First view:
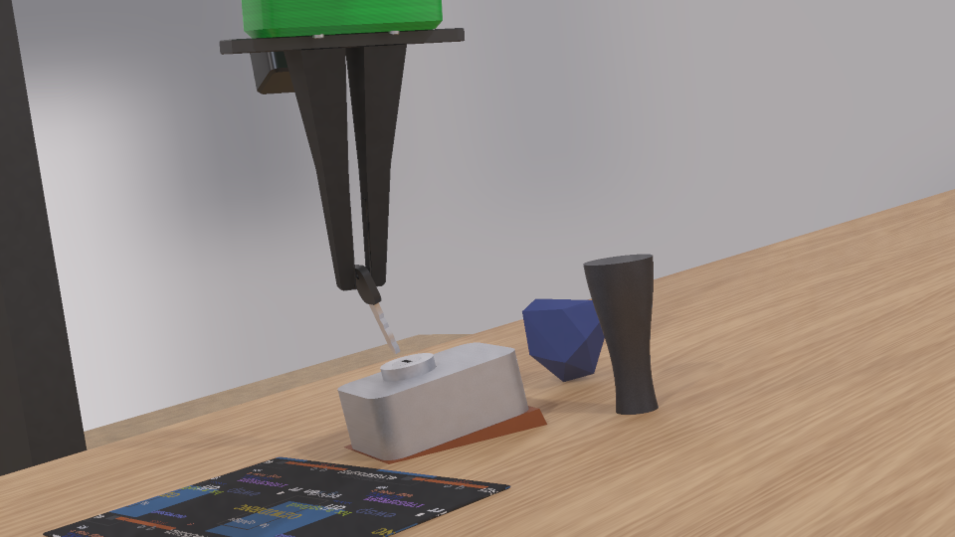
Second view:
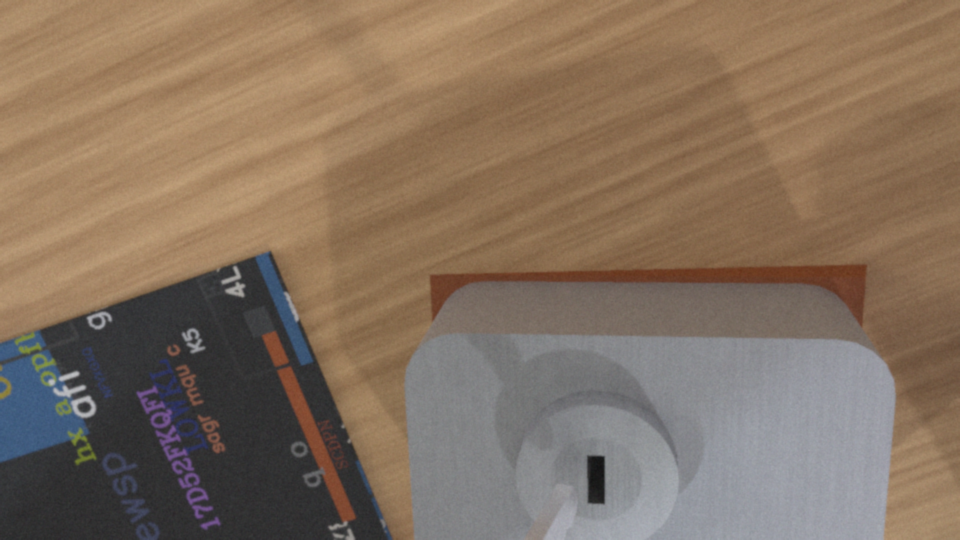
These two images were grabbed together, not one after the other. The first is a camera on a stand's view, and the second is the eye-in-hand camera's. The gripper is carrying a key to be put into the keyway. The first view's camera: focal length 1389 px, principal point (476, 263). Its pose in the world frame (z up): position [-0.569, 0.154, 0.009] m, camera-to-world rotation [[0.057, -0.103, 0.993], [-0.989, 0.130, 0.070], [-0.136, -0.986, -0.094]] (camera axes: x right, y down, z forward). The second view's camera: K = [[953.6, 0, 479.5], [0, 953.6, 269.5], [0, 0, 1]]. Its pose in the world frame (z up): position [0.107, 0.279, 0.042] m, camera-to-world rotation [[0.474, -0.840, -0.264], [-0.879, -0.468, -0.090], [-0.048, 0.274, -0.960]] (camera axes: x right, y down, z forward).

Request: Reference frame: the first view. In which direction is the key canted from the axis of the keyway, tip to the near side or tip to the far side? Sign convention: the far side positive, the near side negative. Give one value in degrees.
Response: 4
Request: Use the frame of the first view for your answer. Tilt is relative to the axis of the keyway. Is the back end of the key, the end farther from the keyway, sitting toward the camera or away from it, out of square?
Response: Toward the camera
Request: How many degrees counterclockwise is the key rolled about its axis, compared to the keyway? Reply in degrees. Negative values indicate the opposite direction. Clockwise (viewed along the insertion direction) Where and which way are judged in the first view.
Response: -3
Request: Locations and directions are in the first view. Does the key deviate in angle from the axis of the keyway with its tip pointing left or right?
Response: right
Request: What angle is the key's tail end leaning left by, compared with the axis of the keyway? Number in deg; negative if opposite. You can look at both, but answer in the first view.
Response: 11
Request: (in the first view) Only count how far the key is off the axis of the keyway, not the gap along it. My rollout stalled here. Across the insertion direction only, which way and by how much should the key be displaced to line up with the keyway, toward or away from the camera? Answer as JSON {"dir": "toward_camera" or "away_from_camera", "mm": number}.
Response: {"dir": "away_from_camera", "mm": 1.8}
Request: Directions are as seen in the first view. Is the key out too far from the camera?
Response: No
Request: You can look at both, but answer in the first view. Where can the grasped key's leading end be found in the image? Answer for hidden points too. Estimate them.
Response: (397, 352)
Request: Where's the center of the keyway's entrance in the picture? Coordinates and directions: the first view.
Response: (406, 361)
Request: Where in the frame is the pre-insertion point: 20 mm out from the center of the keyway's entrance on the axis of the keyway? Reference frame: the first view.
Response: (396, 319)
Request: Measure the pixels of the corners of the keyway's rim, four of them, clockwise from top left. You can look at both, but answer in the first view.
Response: (400, 361), (405, 359), (413, 361), (407, 363)
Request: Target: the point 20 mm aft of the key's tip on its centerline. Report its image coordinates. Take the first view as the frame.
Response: (378, 313)
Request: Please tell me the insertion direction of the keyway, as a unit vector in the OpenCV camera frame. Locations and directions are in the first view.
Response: [0.23, 0.96, 0.14]
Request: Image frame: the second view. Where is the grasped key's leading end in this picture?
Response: (570, 499)
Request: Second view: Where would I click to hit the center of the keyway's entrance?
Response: (596, 479)
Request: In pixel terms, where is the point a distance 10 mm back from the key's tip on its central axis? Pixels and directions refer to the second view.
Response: (550, 533)
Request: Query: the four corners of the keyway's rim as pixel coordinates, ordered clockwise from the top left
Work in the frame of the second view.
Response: (587, 455), (604, 455), (605, 504), (587, 503)
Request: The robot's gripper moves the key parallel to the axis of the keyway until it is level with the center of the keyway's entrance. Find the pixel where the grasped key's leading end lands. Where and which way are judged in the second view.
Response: (572, 481)
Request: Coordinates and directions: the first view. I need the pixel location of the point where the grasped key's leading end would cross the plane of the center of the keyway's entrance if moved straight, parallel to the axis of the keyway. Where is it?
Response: (400, 363)
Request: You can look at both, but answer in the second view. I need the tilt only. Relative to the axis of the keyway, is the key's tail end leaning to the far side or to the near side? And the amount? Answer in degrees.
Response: 1° to the far side
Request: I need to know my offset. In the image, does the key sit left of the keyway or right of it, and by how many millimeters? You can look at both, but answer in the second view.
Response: Left of it, 3.6 mm
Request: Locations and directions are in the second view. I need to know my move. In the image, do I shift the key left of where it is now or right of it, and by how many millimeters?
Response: Right of it, 3.6 mm
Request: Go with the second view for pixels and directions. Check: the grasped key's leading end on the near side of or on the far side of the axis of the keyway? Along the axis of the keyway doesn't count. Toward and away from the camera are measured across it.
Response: far side
